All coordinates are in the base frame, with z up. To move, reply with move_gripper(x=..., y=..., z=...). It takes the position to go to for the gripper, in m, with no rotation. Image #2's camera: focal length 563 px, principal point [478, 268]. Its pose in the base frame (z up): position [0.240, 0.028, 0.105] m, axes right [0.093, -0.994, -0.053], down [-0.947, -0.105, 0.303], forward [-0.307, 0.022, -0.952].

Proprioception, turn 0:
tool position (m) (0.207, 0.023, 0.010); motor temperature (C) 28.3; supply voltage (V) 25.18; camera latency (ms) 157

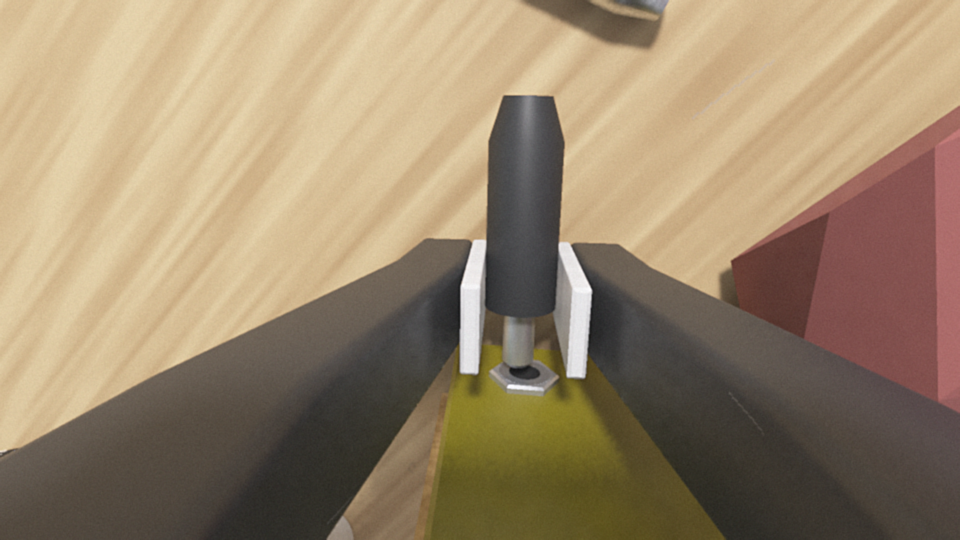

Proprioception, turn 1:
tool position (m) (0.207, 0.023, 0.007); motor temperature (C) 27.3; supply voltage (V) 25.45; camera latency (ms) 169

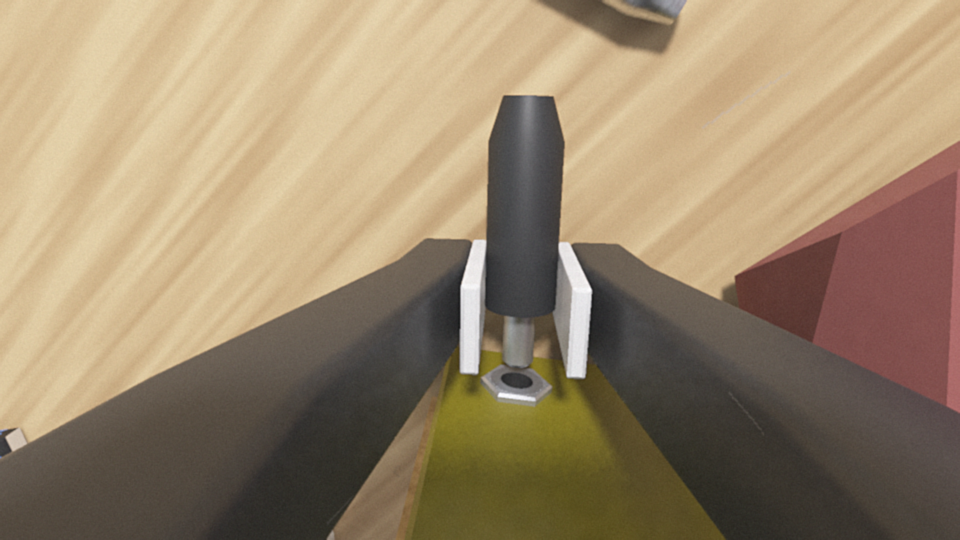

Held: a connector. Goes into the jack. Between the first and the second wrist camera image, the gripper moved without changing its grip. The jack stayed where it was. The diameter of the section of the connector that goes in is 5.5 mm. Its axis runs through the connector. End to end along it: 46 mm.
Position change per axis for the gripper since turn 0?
(0.000, 0.000, -0.003)
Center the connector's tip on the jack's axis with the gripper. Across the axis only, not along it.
move_gripper(x=0.207, y=0.023, z=0.010)
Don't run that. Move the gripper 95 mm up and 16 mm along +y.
move_gripper(x=0.207, y=0.039, z=0.102)
